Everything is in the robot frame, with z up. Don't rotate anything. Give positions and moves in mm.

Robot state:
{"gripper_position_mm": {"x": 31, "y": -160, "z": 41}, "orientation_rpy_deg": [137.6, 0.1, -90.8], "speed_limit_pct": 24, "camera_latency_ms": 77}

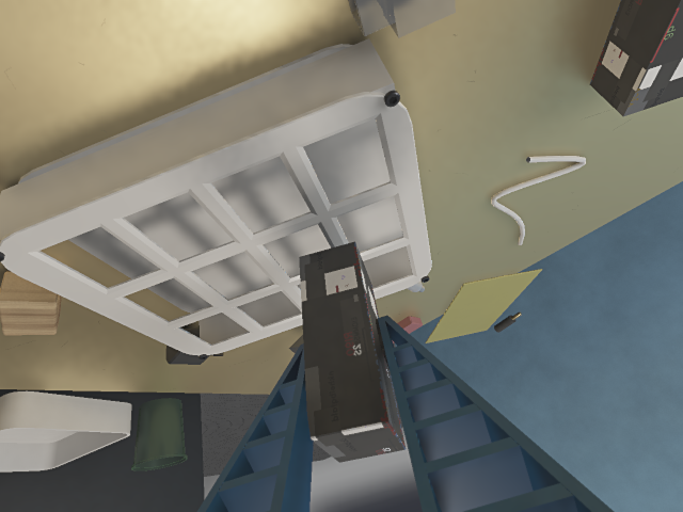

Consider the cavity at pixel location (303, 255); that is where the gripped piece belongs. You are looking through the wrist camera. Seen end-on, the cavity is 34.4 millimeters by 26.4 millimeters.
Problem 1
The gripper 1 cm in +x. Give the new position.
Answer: {"x": 41, "y": -160, "z": 41}

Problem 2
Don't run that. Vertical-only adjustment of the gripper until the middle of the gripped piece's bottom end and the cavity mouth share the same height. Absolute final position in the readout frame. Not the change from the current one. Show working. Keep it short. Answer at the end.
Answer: Now at {"x": 31, "y": -160, "z": 41}
Move by {"x": 0, "y": 0, "z": -15}
x: 31 + 0 = 31
y: -160 + 0 = -160
z: 41 - 15 = 26
So: {"x": 31, "y": -160, "z": 26}
